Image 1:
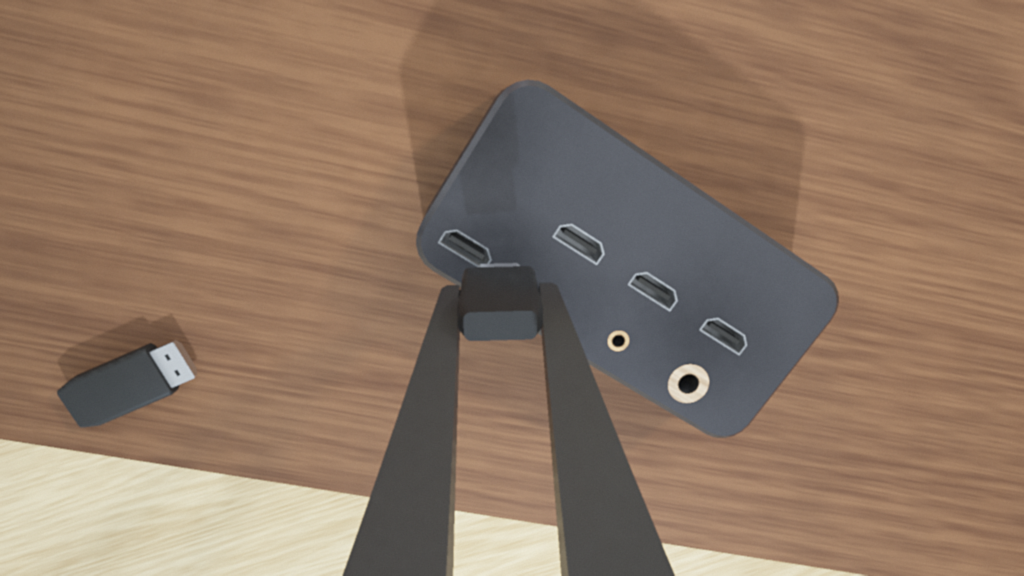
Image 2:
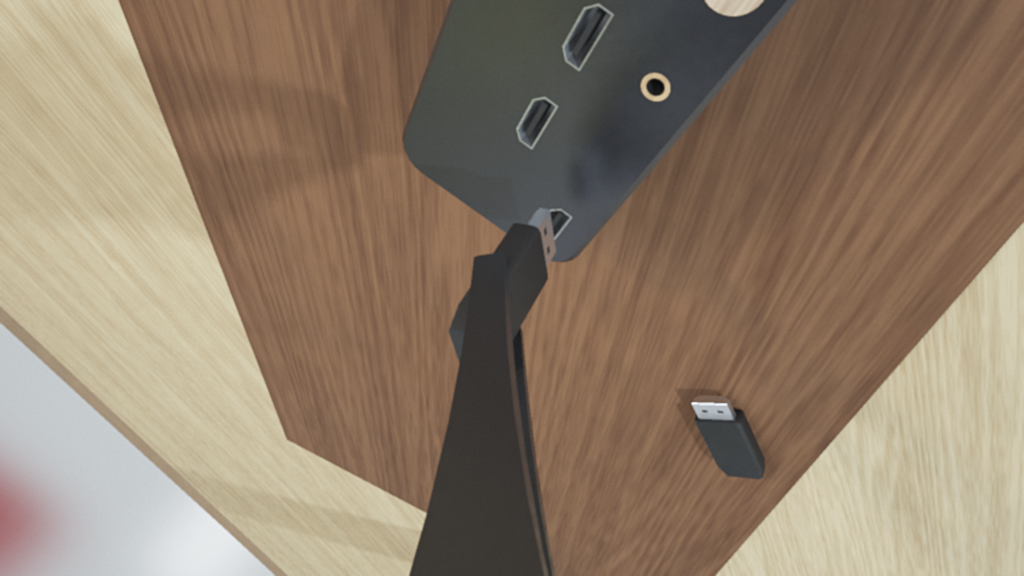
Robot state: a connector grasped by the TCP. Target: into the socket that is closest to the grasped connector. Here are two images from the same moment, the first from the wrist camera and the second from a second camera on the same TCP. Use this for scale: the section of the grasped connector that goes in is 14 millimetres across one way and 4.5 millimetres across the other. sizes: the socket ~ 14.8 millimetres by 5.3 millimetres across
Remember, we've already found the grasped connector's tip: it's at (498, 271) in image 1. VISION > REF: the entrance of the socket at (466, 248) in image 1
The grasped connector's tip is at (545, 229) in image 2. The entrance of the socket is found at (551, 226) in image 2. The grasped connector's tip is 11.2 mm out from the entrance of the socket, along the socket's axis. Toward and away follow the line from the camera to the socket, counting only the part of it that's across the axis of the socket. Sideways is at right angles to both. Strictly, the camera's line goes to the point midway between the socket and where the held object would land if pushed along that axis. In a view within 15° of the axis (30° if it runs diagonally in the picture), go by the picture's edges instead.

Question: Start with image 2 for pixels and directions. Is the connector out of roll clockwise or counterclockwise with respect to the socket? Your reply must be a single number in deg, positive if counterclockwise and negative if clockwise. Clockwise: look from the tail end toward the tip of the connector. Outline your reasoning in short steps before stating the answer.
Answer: Across its tip, its midline runs from (537, 227) to (553, 230)
Matched to the socket, that would run from (538, 224) to (552, 233)
So it's rolled about 34° counterclockwise
Answer: 34
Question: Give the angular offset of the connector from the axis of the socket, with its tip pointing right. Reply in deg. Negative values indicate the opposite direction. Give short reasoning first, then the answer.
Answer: Tip at (545, 229)
20 mm back along its center line: (512, 281)
If it were straight, that would be at (510, 279)
The difference has a component of 2.7 px right
At about 4.18 px/mm, that's 2.7 / 4.18 = 0.6 mm
Its tail end leans asin(0.6 / 20) = 2° that way, so its tip points left
Answer: -2
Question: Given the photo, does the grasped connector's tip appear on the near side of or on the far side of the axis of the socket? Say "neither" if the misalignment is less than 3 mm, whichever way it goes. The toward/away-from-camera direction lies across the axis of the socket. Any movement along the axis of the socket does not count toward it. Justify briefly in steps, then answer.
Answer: Image 2: tip at (545, 229), socket at (551, 226)
Image 1: tip at (498, 271), socket at (466, 248)
Let g be the gap along the axis, d the offset away from image 2's camera, and s the offset to the right in image 2
s ≈ -1.0 mm
In image 2 it looks 1.3 mm out along the axis: 0.72 g + 0.7 d = 1.3
In image 1 it looks 9.0 mm across the axis (right is positive): -0.89 d - 0.46 s = 9.0
Solving: g = 11.1 mm, d = -9.6 mm
Answer: near side
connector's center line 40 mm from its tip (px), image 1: (500, 320)
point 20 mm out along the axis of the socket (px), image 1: (466, 264)
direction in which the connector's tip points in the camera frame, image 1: [-0.03, -0.29, 0.96]
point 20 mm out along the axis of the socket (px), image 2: (520, 272)
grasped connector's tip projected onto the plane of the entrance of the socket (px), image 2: (562, 204)
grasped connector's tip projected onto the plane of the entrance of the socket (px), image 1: (497, 261)
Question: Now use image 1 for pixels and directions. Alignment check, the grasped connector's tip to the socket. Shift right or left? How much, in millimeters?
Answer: left, 8.7 mm
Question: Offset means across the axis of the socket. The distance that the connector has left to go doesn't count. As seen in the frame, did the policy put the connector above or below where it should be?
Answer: Below
